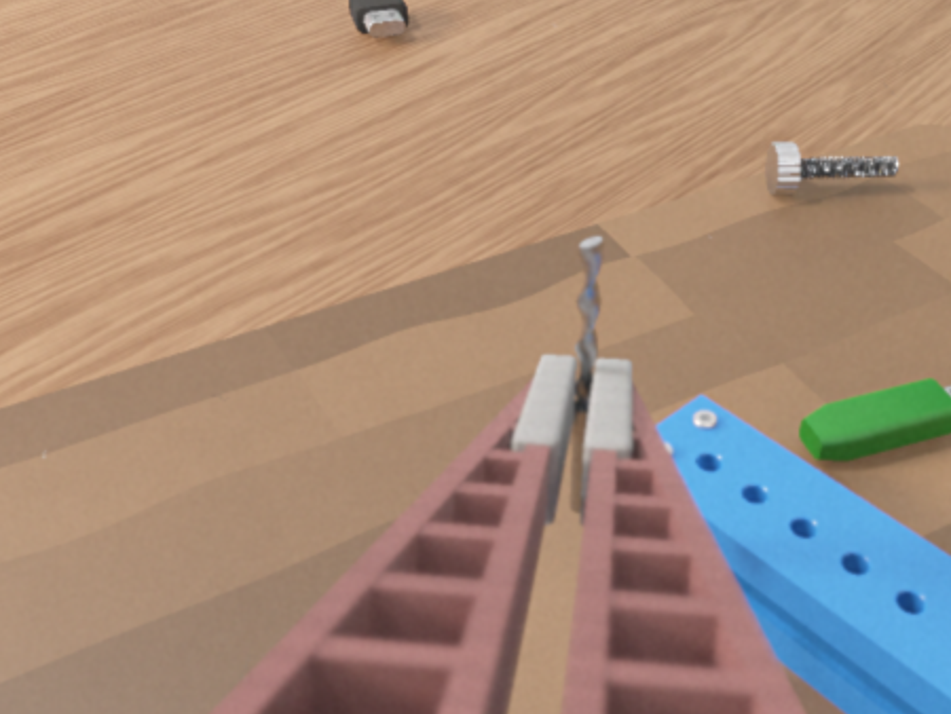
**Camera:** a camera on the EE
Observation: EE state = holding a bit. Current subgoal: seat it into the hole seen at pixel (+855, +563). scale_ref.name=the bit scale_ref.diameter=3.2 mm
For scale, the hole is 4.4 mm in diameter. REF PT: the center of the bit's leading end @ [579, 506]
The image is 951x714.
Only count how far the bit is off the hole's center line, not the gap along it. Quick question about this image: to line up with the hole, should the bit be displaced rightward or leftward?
It should be displaced rightward.

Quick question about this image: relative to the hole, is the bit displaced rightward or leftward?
It's displaced leftward.

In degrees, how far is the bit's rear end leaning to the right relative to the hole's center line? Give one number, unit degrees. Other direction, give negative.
+1

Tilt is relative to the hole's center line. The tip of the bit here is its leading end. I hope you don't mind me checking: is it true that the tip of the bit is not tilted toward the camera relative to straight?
Yes

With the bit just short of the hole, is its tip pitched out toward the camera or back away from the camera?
Back away from the camera

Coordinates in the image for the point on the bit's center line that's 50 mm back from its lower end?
[590, 251]

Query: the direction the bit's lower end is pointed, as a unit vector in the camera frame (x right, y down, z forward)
[-0.01, 0.72, 0.69]

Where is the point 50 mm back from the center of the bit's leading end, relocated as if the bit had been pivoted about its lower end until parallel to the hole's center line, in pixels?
[591, 237]

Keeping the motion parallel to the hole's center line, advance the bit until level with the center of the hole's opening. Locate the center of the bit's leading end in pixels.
[578, 548]
